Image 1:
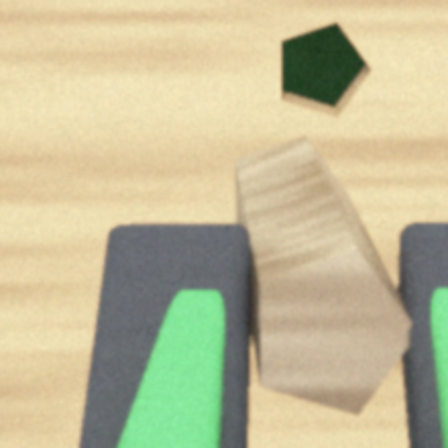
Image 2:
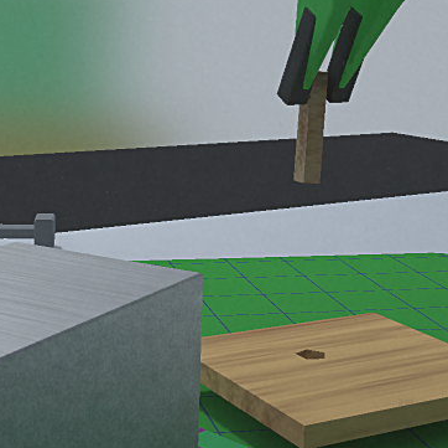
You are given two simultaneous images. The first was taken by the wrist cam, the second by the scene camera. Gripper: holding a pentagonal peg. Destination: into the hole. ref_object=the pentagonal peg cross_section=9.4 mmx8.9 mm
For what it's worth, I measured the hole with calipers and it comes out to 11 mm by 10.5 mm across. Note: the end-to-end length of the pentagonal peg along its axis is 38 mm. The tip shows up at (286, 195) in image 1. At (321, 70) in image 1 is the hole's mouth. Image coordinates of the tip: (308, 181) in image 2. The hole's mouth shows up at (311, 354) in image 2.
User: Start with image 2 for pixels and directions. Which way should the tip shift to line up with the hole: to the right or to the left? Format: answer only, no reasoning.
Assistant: Right
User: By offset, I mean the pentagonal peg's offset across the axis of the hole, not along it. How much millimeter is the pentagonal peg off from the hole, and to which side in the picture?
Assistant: 3.3 mm to the left
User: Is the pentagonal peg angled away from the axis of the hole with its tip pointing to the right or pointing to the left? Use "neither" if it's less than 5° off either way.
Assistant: neither
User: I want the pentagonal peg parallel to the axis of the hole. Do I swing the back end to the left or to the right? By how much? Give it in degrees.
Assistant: Left, 2°
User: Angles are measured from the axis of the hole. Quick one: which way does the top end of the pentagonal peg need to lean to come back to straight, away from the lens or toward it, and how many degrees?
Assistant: Toward the lens, 2°
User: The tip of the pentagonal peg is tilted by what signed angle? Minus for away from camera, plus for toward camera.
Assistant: +2°
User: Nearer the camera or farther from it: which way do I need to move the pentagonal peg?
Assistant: Farther from it.
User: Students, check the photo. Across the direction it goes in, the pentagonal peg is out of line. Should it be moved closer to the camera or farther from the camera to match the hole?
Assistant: Farther
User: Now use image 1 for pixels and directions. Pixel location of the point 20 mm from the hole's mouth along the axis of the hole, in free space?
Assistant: (329, 96)
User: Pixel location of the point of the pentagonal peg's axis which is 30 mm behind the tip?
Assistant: (319, 297)
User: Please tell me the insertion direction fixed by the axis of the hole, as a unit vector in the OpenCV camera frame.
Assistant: [-0.03, -0.03, 1.00]
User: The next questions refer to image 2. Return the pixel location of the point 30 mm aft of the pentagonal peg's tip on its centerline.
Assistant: (314, 94)
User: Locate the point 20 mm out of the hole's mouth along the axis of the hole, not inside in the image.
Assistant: (313, 298)
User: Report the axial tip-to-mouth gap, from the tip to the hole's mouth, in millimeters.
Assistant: 61.5 mm
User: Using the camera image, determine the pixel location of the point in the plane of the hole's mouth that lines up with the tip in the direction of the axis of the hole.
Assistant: (301, 357)
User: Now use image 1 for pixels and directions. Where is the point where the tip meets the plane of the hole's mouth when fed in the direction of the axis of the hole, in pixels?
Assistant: (276, 82)
